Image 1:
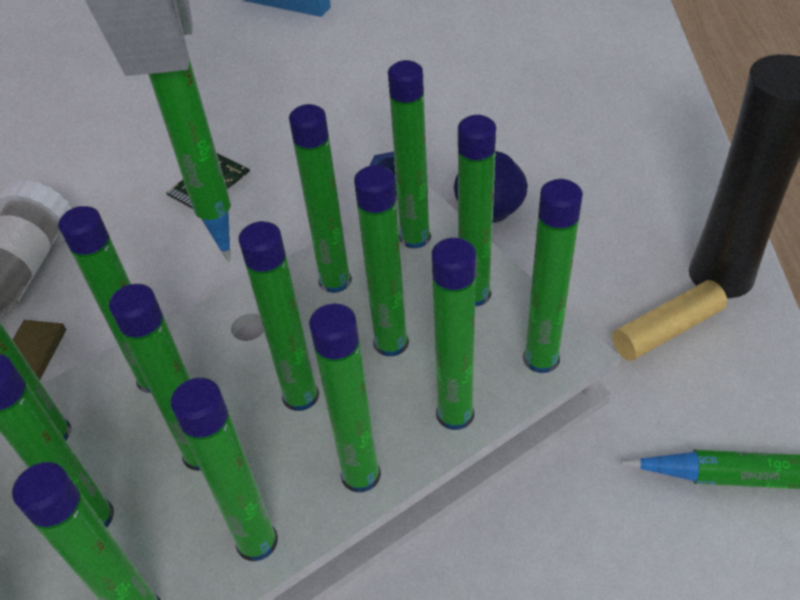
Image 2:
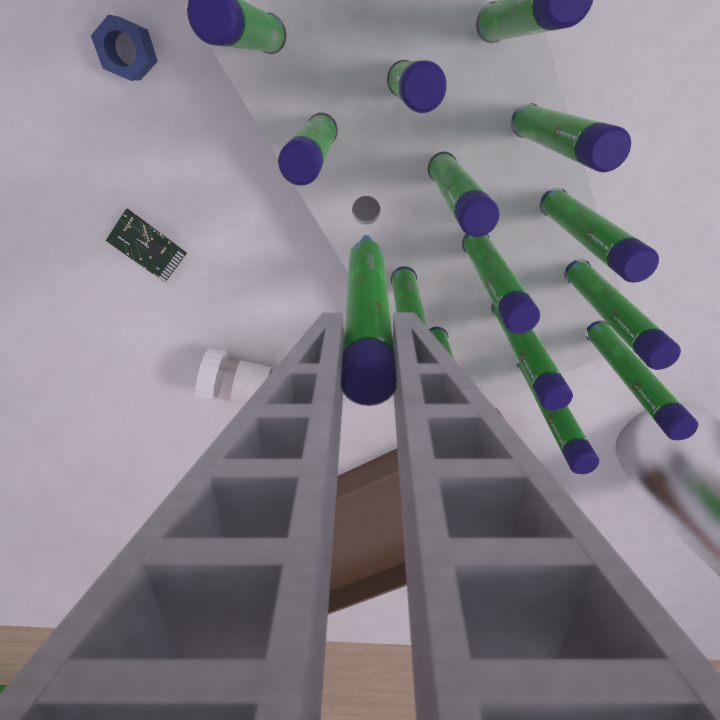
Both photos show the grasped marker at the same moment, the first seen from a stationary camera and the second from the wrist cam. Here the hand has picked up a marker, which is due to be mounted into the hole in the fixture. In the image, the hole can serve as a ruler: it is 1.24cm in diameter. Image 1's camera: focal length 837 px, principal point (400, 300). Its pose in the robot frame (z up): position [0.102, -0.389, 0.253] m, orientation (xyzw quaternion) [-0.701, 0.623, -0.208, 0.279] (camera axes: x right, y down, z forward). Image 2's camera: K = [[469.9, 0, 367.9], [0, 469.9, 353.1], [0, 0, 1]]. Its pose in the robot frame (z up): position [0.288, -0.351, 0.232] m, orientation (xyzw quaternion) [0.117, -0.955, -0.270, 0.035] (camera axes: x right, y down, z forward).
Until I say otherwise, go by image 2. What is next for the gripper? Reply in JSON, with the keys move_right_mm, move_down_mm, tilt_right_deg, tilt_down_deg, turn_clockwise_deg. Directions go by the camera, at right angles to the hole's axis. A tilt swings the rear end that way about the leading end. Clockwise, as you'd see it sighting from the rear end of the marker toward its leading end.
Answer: {"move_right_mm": 0.0, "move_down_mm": 0.2, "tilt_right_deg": 0, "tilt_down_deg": 0, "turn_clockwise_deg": 0}
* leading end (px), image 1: (228, 260)
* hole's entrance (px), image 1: (248, 327)
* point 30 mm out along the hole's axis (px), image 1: (230, 269)
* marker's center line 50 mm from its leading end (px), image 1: (190, 136)
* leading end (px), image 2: (366, 234)
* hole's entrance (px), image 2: (366, 210)
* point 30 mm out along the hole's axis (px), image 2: (366, 231)
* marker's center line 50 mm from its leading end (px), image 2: (367, 289)
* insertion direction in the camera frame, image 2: [0.00, -0.52, 0.85]
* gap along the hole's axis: 34.0 mm
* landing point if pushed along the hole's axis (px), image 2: (366, 210)
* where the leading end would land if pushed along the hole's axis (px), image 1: (249, 326)
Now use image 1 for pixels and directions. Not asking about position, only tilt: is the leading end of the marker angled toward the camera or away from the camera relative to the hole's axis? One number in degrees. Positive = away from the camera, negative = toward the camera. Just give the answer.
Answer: 0
